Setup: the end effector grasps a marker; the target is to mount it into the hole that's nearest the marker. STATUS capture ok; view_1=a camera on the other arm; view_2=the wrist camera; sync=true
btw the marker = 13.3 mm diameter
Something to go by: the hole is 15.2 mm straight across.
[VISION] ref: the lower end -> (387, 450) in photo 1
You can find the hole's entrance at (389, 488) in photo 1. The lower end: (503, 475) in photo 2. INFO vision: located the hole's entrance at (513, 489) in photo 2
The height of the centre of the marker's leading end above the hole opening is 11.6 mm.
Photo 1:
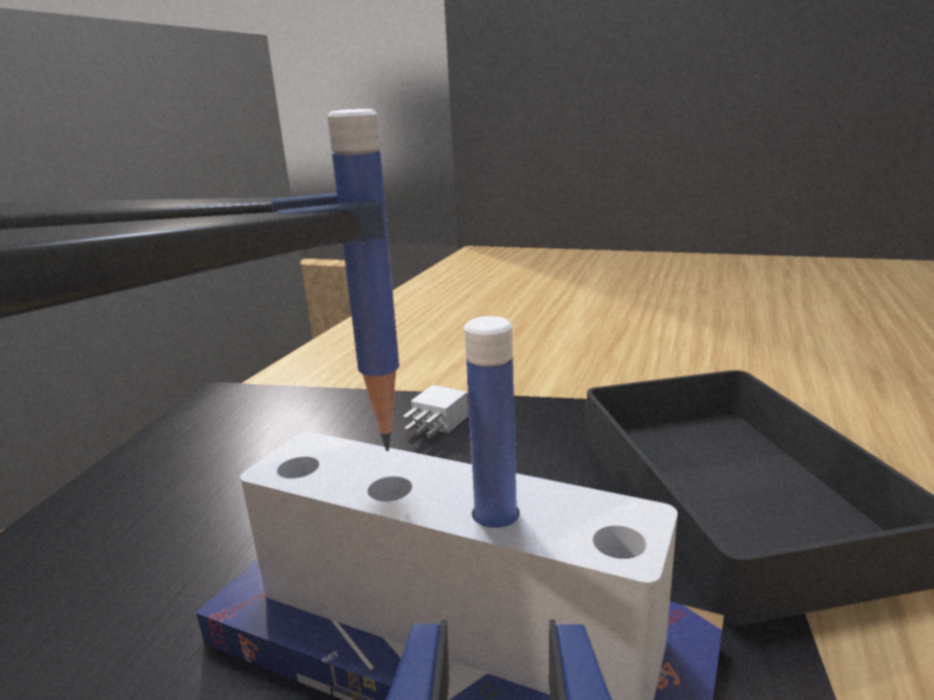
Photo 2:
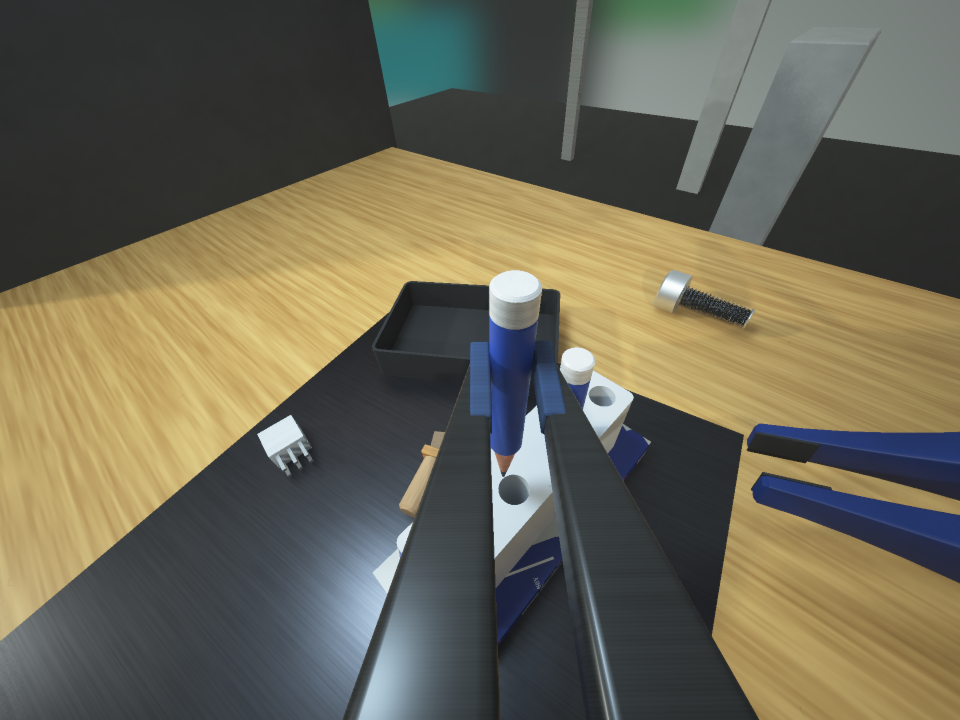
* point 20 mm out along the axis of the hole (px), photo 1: (383, 436)
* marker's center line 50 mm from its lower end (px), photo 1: (372, 310)
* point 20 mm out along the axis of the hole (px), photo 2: (514, 470)
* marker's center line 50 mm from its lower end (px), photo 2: (507, 413)
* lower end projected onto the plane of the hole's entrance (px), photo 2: (503, 486)
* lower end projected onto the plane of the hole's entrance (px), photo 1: (390, 479)
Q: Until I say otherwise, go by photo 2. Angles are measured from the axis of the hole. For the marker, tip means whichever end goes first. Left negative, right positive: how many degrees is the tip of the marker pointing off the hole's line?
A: -2°
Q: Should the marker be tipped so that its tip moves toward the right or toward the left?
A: Its tip should move toward the right.
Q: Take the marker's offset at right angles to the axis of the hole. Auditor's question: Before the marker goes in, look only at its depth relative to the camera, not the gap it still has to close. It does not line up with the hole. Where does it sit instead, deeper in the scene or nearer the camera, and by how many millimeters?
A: Deeper in the scene, 1 mm
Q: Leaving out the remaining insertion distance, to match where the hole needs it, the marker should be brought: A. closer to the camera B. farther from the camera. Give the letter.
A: A
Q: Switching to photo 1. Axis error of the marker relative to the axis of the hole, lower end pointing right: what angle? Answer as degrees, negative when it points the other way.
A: 0
